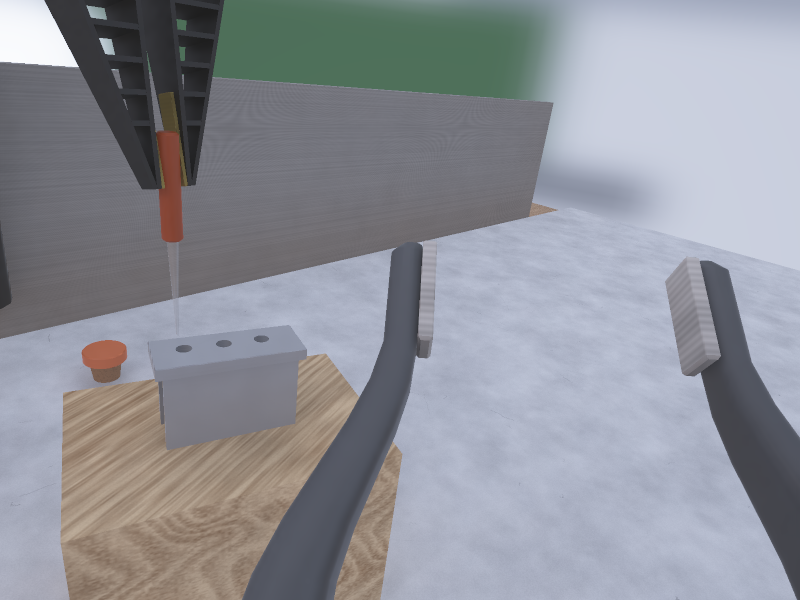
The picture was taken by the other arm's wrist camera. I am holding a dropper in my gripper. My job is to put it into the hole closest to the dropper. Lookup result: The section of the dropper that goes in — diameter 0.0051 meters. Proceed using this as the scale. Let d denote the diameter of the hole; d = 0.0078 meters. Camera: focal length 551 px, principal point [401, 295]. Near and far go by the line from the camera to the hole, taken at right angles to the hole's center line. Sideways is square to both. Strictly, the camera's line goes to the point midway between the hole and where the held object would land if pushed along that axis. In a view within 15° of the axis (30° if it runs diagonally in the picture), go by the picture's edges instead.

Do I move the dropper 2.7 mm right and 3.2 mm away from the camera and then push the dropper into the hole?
Yes. It's already straight, so go ahead.
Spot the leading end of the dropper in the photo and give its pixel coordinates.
[177, 335]
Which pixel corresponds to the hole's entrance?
[183, 348]
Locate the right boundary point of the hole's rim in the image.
[192, 348]
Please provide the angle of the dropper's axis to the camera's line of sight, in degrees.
63°
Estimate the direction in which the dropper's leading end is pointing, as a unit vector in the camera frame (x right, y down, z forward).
[-0.11, 0.92, 0.38]
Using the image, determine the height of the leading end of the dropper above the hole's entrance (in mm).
9.4 mm
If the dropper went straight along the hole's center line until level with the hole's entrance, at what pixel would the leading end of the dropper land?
[178, 352]
